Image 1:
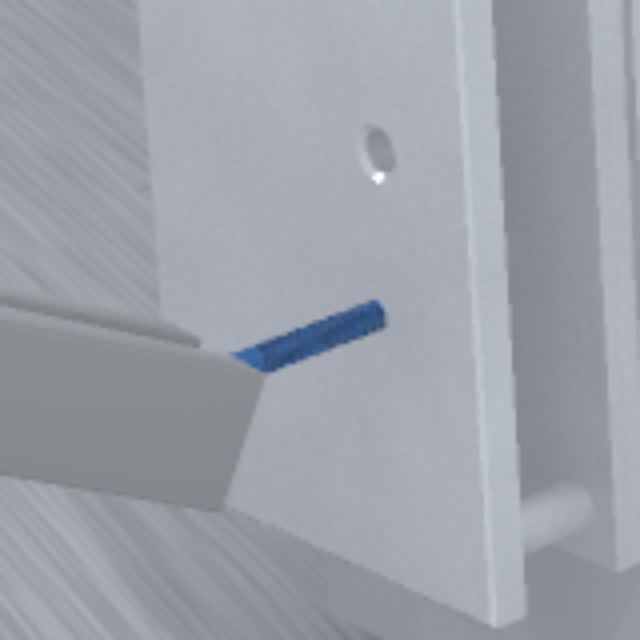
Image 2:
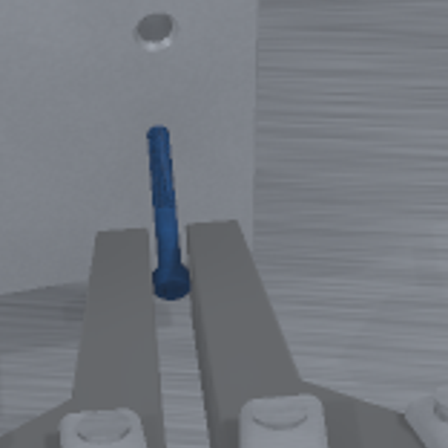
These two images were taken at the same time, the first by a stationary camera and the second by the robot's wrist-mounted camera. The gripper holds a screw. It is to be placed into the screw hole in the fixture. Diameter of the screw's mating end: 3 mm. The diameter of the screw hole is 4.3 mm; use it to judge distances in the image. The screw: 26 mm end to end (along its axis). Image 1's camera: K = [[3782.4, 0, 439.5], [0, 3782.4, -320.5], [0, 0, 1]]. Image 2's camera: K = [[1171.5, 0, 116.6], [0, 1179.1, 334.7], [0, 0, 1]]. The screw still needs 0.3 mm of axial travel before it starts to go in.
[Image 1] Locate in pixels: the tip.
(378, 314)
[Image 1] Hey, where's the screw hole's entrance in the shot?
(375, 153)
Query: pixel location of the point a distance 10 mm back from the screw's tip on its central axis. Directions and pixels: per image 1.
(290, 348)
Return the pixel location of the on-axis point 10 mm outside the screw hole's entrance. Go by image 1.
(293, 181)
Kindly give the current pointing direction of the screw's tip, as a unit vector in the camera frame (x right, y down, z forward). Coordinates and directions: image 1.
[0.81, -0.23, 0.54]
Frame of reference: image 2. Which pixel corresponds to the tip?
(157, 132)
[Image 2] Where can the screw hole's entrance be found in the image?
(156, 31)
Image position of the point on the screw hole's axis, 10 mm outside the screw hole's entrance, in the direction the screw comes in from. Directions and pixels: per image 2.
(171, 86)
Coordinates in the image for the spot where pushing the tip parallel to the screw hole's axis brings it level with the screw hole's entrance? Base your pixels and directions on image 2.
(157, 130)
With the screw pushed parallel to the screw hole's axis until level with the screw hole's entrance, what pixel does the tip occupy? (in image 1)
(381, 313)
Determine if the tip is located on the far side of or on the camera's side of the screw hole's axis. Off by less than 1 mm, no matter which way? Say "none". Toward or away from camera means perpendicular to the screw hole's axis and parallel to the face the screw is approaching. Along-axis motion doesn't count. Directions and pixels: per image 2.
Far side
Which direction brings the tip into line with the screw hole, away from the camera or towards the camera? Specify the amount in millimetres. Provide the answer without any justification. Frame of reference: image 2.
Towards, 15.9 mm
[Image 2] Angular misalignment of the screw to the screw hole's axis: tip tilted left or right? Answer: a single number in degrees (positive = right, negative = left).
7
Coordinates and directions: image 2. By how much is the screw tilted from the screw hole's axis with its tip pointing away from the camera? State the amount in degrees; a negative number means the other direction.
-2
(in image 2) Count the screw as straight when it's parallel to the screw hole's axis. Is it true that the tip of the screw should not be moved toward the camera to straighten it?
Yes
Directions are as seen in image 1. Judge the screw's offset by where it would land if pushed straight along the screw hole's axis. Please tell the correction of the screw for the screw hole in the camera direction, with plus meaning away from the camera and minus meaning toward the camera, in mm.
-7.7 mm
